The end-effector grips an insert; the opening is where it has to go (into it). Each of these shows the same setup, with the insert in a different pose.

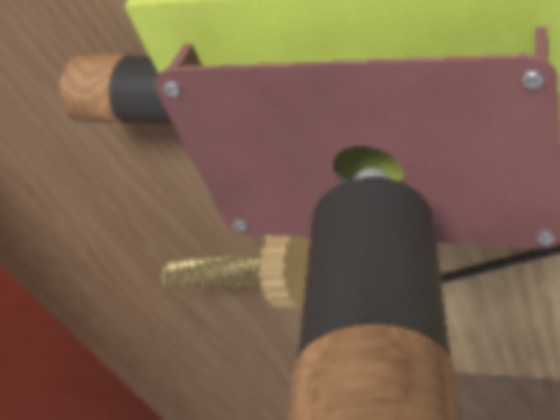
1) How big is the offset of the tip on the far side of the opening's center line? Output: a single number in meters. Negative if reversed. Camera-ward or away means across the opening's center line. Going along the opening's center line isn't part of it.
0.000
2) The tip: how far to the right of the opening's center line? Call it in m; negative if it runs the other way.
0.002
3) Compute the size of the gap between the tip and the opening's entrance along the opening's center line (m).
0.003

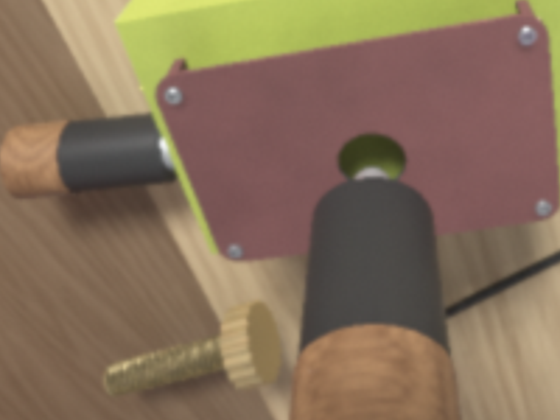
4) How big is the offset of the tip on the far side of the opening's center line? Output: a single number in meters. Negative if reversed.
0.000
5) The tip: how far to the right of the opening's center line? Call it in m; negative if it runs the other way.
0.000
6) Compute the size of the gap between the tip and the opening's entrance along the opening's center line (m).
0.008
